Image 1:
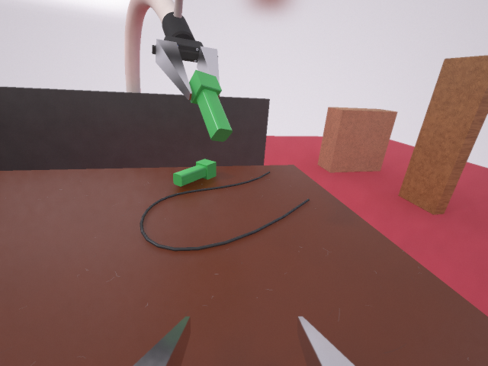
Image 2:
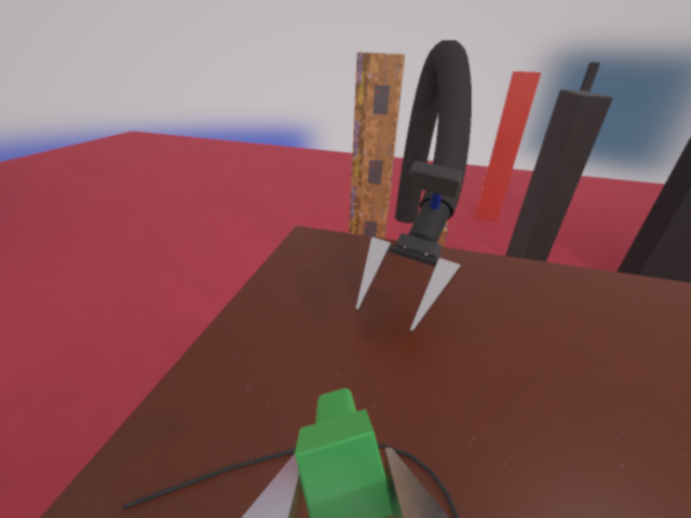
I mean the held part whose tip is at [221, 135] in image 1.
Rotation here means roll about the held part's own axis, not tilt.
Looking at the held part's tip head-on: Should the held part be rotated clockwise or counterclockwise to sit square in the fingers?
counterclockwise

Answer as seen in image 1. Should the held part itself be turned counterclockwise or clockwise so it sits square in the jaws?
counterclockwise
